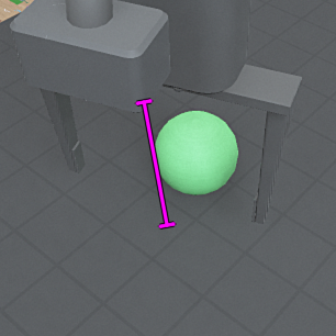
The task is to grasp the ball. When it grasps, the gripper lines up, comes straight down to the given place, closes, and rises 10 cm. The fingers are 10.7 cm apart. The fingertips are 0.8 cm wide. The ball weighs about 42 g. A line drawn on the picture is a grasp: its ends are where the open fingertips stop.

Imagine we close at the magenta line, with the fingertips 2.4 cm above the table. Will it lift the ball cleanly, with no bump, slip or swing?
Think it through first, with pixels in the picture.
Open fingertips: (143, 102) and (167, 225)
Way in: clear.
The fingers overlap it by 1.5 cm from their tips.
They only catch its edge, so the first finger pushes it aside.
Answer: No.
